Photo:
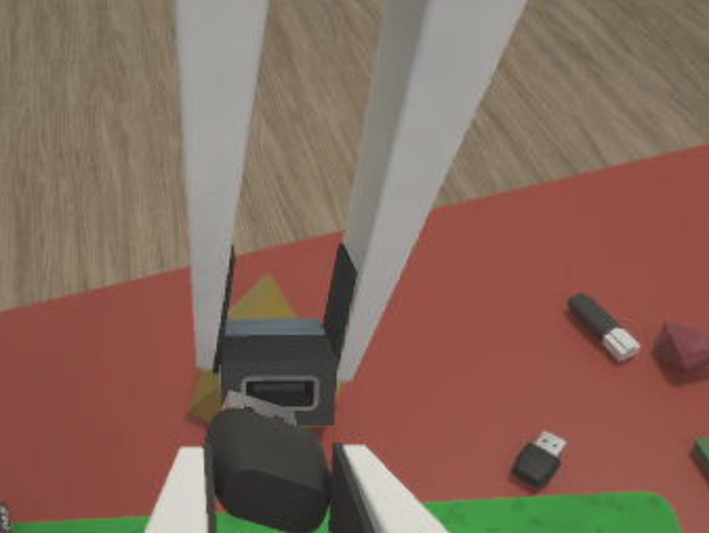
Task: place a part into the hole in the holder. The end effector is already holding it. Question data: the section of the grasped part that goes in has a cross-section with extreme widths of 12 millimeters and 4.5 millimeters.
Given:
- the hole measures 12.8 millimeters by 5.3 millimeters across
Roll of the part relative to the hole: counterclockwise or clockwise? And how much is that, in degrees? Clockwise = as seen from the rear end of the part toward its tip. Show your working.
Across its tip, its midline runs from [224, 400] to [288, 421]
Matched to the hole, that would run from [222, 411] to [291, 410]
So it's rolled about 20° clockwise
Final answer: Clockwise, 20°
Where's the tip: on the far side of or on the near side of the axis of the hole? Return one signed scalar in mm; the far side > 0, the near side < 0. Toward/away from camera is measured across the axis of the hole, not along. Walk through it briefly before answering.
Tip at [256, 410], hole at [280, 393]
Gap along the axis ≈ 10.0 mm
Pushed straight in, it lands at [252, 387]
Its miss has a component of 12.2 px to the near side
Scale that way ≈ 4.93 px/mm
Offset = 12.2 / 4.93 = 2.5 mm
Final answer: -2.5
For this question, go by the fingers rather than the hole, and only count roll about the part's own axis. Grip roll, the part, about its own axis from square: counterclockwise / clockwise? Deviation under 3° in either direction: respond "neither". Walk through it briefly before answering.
Across its tip, its midline runs from [224, 400] to [288, 421]
Square in the fingers, that would run from [222, 411] to [291, 410]
So it's rolled about 20° clockwise
Final answer: Clockwise
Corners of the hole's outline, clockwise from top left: [246, 380], [314, 380], [313, 406], [245, 406]
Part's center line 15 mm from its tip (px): [264, 452]
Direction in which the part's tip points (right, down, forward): [-0.03, -0.30, 0.95]
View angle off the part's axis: 26°
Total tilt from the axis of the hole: 0°
